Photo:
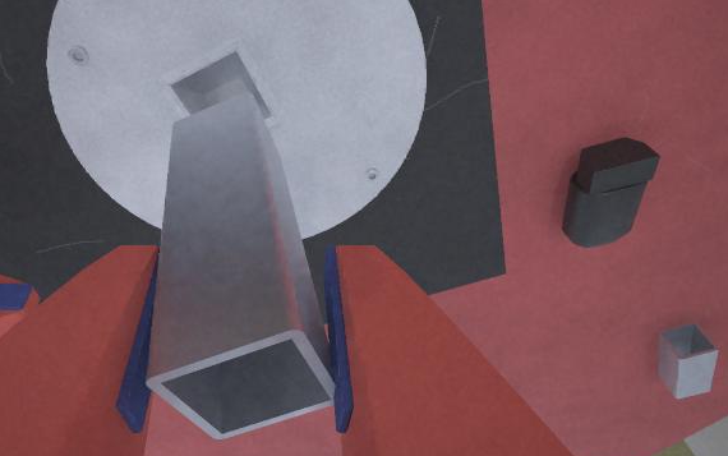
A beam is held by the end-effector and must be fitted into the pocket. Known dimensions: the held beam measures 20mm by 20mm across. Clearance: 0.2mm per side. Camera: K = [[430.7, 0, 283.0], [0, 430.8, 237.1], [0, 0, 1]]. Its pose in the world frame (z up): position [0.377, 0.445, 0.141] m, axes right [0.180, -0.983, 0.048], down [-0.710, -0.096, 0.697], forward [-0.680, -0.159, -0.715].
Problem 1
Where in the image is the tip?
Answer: [228, 143]

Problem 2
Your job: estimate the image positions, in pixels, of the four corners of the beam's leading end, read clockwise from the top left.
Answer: [169, 124], [250, 89], [282, 160], [210, 189]

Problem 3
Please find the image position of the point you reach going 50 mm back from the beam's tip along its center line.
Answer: [244, 305]

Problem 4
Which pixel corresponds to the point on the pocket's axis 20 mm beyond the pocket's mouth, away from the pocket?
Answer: [218, 142]

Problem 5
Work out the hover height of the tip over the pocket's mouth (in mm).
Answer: 21.3 mm

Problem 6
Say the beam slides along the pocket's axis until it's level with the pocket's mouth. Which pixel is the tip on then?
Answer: [232, 101]

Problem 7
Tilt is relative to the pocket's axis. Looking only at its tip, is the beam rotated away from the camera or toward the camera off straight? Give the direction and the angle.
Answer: Away from the camera, 3°

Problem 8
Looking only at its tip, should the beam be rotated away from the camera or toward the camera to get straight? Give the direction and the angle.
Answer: Toward the camera, 3°

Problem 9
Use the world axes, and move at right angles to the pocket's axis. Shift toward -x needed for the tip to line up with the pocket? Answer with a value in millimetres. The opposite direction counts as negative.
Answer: +0.9

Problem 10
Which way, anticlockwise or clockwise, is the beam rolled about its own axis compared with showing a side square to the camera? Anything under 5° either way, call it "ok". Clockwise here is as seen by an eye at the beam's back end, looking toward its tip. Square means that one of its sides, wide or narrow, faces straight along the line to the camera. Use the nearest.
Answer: anticlockwise

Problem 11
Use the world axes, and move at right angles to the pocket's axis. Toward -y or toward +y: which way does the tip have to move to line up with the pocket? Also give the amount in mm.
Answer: +y, 2.6 mm

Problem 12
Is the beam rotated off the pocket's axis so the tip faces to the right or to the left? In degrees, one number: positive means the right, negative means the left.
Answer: -5

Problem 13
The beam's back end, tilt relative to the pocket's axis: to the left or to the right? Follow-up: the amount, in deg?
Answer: right, 5°

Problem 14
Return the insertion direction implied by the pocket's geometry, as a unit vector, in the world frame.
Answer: [0.00, 0.00, -1.00]

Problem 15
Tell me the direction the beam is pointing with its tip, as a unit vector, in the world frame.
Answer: [-0.06, 0.08, -0.99]

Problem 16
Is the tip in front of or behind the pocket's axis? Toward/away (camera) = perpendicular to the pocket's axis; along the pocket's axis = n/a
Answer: in front

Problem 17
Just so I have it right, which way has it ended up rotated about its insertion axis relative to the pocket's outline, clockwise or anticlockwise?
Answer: Clockwise

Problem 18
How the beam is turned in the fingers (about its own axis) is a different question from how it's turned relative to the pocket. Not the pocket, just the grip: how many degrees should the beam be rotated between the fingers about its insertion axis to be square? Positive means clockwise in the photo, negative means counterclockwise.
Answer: 20°
